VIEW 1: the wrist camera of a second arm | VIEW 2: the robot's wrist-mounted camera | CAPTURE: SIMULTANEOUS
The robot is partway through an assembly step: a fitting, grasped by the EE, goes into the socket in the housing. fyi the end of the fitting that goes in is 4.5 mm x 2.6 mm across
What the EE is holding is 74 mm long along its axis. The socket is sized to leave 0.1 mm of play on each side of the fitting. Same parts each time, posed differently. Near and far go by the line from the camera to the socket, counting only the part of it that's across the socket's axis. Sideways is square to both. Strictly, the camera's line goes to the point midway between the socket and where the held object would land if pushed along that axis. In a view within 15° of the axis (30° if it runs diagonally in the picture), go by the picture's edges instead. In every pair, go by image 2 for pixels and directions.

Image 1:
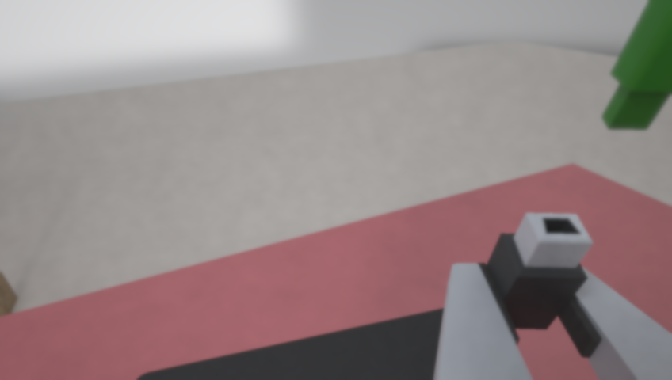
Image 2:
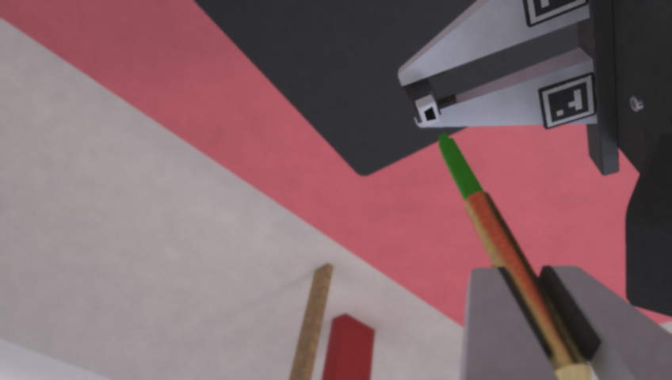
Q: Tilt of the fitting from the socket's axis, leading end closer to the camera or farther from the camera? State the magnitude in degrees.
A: 0°

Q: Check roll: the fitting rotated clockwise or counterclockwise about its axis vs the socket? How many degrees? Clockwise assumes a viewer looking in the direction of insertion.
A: 0°

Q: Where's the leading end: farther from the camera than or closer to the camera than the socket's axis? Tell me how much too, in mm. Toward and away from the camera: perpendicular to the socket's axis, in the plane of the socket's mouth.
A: 0 mm
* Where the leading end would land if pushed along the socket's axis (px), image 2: (430,114)

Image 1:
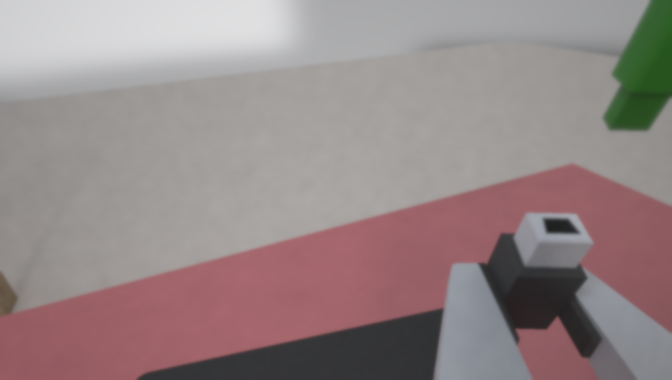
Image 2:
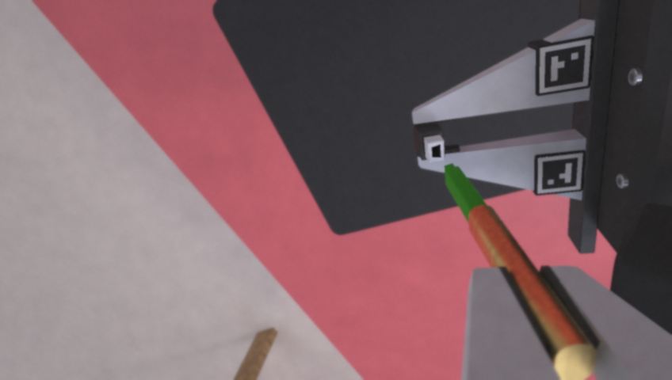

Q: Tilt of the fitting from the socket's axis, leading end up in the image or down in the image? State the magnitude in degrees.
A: 0°

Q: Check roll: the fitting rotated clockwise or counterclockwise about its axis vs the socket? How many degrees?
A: 0°

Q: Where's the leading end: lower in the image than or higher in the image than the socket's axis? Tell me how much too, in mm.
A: 0 mm

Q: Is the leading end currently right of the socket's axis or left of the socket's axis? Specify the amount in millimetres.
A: 0 mm
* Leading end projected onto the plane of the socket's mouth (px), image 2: (436,151)

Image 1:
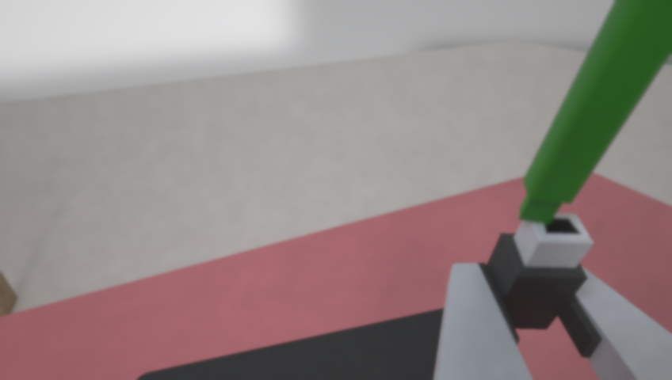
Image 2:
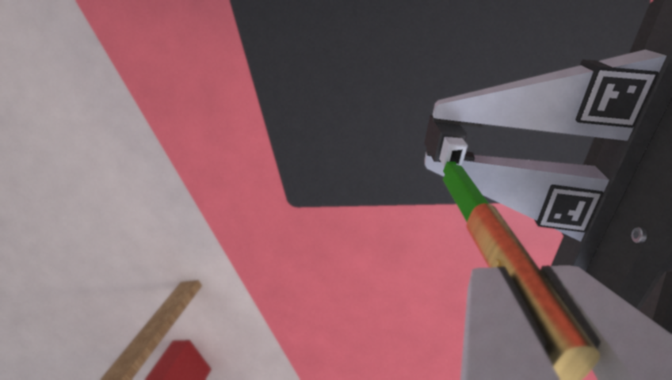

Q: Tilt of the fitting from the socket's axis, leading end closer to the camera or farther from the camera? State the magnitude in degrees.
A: Farther, 3°

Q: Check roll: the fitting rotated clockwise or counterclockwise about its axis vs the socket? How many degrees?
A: Clockwise, 9°

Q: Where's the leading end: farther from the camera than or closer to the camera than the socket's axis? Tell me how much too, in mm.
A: Farther, 2 mm

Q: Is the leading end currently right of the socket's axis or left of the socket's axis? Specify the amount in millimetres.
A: Left, 4 mm
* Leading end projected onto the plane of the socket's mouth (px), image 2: (448,166)
